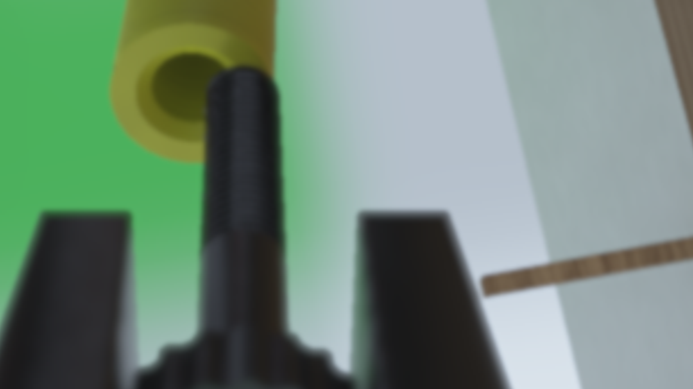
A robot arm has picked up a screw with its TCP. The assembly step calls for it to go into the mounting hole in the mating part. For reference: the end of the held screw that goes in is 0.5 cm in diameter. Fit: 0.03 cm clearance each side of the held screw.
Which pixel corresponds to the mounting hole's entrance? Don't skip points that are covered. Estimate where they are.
(192, 95)
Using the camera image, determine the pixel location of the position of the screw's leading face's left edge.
(206, 93)
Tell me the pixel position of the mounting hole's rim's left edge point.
(149, 91)
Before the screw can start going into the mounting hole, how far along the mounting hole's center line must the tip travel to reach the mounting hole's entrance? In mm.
1.4 mm
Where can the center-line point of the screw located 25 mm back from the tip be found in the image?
(242, 343)
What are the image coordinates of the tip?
(243, 95)
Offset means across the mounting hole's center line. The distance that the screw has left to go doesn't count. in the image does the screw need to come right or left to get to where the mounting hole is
left
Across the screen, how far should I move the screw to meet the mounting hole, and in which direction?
3.4 mm to the left
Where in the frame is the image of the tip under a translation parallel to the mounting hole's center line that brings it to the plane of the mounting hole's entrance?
(243, 84)
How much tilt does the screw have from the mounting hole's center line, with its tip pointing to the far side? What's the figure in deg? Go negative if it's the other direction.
2
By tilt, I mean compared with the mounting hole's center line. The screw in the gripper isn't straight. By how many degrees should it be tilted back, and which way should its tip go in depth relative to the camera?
2°, tip toward the camera
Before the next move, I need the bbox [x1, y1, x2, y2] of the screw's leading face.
[206, 63, 280, 127]
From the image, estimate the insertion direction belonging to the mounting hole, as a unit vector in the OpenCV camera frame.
[0.03, -0.55, 0.84]
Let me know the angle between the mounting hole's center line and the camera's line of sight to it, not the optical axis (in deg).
33°
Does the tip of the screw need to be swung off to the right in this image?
Yes.
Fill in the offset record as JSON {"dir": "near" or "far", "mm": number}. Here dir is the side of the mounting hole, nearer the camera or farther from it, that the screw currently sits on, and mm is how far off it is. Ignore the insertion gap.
{"dir": "near", "mm": 1.2}
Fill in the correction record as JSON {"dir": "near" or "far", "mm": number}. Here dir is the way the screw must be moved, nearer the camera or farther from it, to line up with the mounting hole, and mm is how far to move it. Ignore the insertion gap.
{"dir": "far", "mm": 1.2}
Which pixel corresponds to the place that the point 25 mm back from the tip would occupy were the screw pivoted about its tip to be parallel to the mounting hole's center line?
(227, 355)
